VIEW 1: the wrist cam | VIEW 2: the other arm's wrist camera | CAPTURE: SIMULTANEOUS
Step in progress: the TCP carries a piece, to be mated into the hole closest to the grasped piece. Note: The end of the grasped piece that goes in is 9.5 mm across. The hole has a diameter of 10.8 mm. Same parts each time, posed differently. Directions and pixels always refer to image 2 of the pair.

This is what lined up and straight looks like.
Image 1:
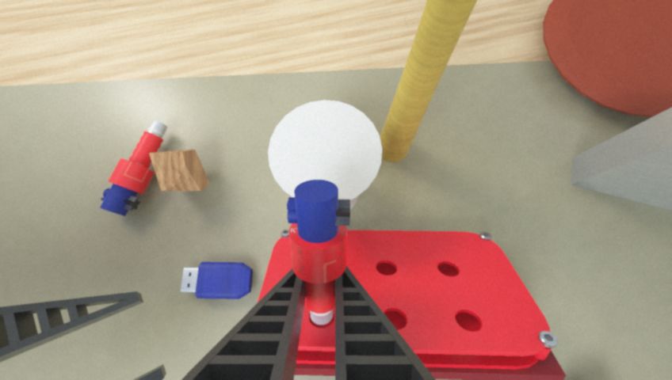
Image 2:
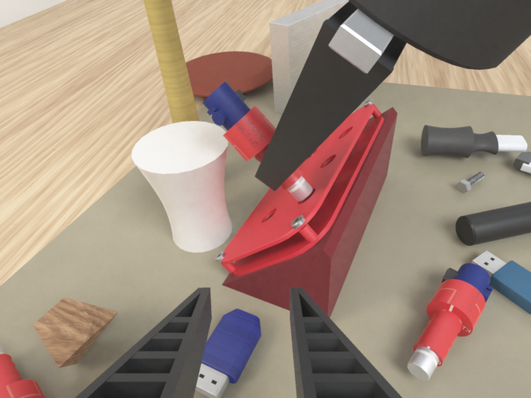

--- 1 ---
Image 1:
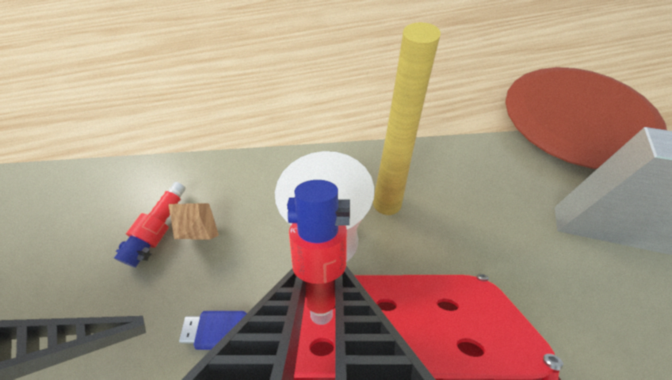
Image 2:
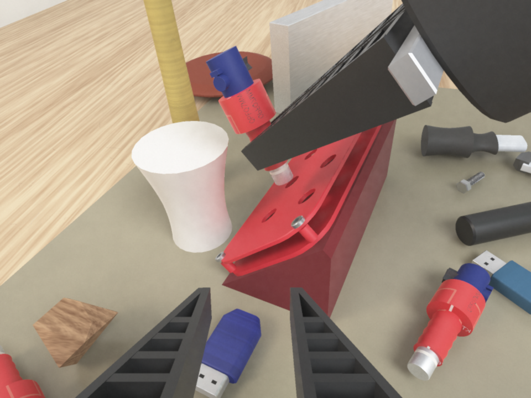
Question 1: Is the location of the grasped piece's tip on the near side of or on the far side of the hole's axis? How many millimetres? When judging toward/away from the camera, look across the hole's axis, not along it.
3 mm to the far side
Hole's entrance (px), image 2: (306, 196)
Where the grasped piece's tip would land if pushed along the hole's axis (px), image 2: (301, 198)

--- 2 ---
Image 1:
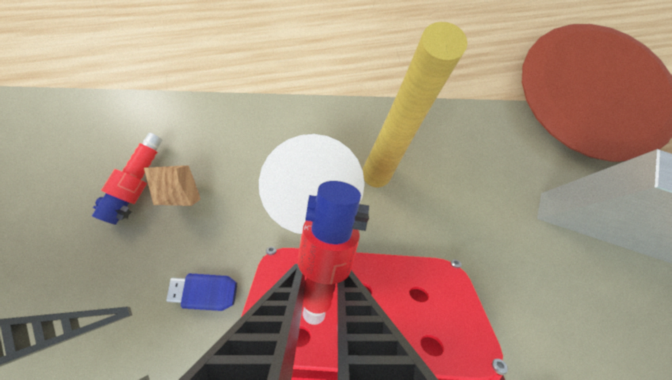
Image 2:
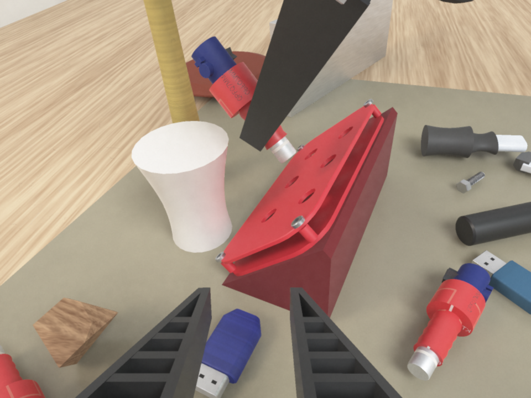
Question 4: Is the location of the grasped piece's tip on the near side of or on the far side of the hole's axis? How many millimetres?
3 mm to the far side
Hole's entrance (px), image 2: (306, 196)
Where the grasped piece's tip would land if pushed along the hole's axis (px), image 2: (314, 186)

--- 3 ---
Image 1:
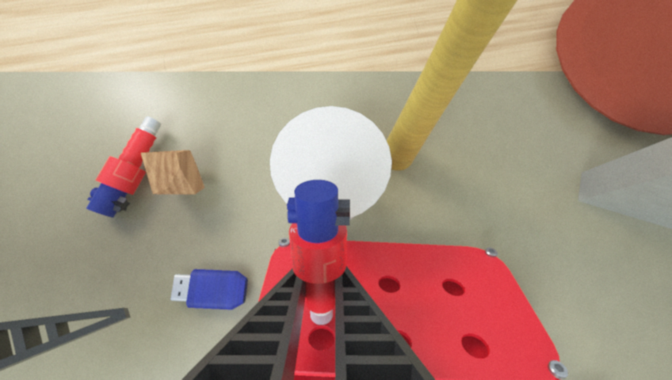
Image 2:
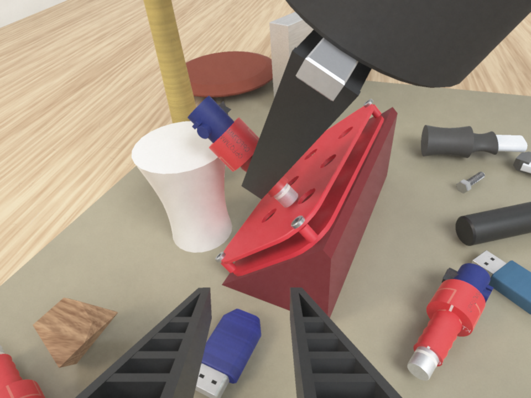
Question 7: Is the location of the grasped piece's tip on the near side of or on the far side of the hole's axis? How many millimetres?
6 mm to the far side
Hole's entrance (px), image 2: (306, 196)
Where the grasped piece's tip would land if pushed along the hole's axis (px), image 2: (293, 203)

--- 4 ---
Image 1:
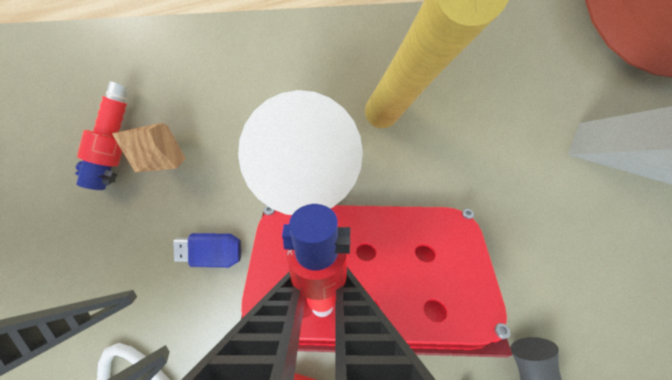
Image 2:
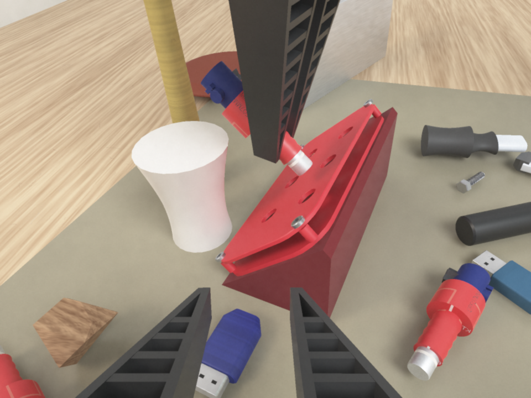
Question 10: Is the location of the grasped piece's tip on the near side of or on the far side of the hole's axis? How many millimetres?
6 mm to the far side
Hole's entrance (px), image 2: (306, 196)
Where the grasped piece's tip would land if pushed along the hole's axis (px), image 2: (317, 182)
